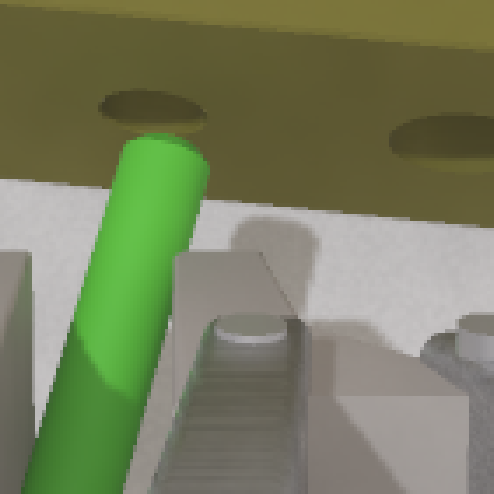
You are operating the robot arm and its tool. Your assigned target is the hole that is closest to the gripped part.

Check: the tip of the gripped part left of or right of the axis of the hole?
right
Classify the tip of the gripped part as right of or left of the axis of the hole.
right
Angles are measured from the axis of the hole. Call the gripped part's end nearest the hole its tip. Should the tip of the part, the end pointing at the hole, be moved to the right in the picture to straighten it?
No
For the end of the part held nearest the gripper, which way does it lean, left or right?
left
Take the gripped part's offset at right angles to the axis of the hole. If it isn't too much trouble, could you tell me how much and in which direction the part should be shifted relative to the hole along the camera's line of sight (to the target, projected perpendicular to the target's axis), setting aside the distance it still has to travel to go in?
3.2 mm away from the camera
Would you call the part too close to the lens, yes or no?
Yes
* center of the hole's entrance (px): (152, 113)
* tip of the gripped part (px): (170, 146)
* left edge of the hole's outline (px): (100, 107)
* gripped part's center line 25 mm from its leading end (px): (88, 433)
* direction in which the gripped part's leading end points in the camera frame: [0.25, -0.87, 0.43]
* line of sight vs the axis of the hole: 66°
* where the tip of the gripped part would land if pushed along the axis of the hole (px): (175, 101)
